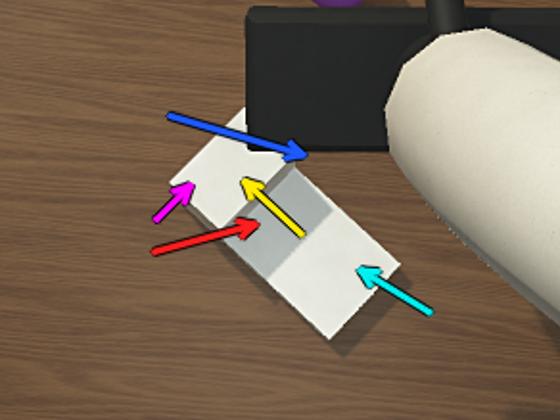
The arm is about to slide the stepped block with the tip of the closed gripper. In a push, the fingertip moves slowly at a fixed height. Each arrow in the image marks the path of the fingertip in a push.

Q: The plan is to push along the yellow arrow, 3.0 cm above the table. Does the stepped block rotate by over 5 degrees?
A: No
